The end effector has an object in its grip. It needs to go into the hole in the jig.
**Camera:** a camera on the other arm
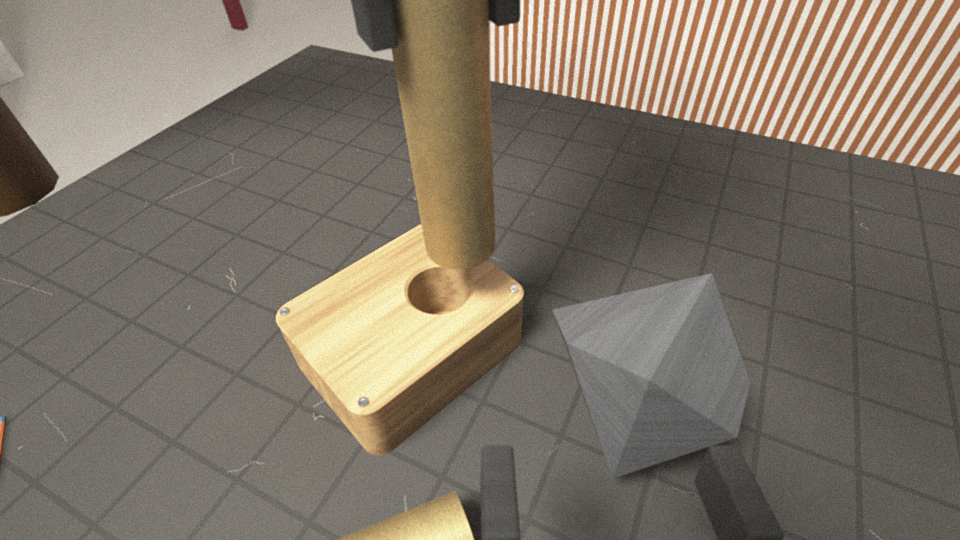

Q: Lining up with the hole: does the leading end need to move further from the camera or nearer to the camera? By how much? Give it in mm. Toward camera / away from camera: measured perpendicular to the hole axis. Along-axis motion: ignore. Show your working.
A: Leading end at (460, 244), hole at (439, 287)
Gap along the axis ≈ 27.7 mm
Pushed straight in, it lands at (463, 289)
Its miss has a component of 4.6 px nearer to the camera
Scale that way ≈ 1.66 px/mm
Offset = 4.6 / 1.66 = 2.8 mm
So: 2.8 mm further
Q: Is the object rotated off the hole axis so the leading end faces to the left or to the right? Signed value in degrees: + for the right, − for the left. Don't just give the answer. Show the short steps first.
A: Leading end at (460, 244)
50 mm back along its center line: (449, 136)
If it were straight, that would be at (452, 135)
The difference has a component of 3.3 px to the left
At about 2.98 px/mm, that's 3.3 / 2.98 = 1.1 mm
Its tail end leans asin(1.1 / 50) = 1° that way, so its leading end points to the right
So: 1
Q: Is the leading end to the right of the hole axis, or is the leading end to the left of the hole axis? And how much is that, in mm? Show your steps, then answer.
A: Leading end at (460, 244), hole at (439, 287)
Gap along the axis ≈ 27.7 mm
Pushed straight in, it lands at (463, 289)
Its miss has a component of 24.2 px to the right
Scale that way ≈ 2.23 px/mm
Offset = 24.2 / 2.23 = 10.9 mm
So: 10.9 mm right
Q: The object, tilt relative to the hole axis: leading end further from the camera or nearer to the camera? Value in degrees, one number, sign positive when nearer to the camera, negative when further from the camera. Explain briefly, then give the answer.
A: If it were straight, the object would be seen about 47° from end-on
It's seen about 47° from end-on
Its tail end leans 47 - 47 = 0°
So: 0
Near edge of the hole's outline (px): (440, 312)
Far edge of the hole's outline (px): (437, 264)
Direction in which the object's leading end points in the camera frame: [0.04, 0.69, 0.72]
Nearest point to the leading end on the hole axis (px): (433, 242)
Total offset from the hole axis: 11.2 mm
